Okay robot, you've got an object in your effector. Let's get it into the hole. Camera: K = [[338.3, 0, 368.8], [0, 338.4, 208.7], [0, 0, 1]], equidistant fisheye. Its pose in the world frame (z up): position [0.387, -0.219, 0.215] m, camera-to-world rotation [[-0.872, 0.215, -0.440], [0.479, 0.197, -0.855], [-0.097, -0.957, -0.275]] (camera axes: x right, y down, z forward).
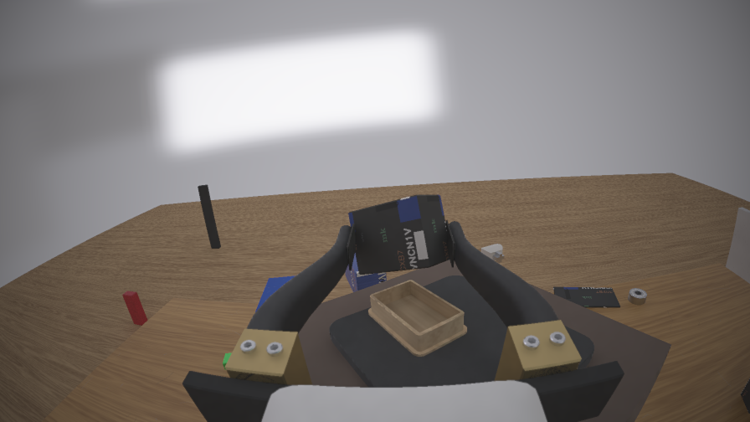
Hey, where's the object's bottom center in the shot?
(405, 267)
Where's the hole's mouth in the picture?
(414, 303)
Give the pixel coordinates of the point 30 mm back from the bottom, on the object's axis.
(394, 209)
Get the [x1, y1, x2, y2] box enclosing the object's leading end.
[360, 259, 450, 274]
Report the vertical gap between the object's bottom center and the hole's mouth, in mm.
18.6 mm
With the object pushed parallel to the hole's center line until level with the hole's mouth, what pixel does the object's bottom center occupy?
(407, 298)
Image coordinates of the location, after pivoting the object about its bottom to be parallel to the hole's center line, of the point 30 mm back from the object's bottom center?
(401, 211)
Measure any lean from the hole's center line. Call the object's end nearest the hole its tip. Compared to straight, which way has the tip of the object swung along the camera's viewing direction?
Toward the camera
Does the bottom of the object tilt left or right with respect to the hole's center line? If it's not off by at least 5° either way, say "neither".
Right
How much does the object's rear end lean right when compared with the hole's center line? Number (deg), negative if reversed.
-7
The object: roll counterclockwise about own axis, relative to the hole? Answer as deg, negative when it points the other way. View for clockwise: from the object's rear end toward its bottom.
25
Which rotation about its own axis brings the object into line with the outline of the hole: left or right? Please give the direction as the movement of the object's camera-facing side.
Left
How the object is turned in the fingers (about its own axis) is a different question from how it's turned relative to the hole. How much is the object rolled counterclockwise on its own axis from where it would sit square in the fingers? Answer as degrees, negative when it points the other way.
-34
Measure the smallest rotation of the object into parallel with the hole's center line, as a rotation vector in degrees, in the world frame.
[-21, 6, 0]
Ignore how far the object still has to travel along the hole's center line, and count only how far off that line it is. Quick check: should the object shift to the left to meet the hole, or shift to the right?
It should shift to the right.
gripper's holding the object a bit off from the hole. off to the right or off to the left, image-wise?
to the left
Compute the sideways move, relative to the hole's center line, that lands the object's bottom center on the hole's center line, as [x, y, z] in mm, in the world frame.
[0.0, 6.9, 0.0]
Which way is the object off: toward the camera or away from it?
Away from the camera, 5.7 mm.
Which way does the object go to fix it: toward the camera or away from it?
Toward the camera, 5.7 mm.
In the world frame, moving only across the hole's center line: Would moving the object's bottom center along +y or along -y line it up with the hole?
+y
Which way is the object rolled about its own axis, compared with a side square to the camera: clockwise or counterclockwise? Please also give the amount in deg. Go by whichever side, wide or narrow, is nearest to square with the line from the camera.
Clockwise, 34°
